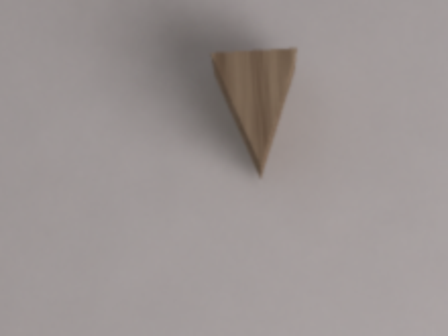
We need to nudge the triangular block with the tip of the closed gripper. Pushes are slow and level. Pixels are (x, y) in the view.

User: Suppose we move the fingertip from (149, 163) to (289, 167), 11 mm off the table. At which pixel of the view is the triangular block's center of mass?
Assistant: (256, 98)

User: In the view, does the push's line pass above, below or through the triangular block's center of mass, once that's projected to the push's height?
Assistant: Below it

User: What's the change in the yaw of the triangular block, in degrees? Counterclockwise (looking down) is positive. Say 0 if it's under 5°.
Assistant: 36
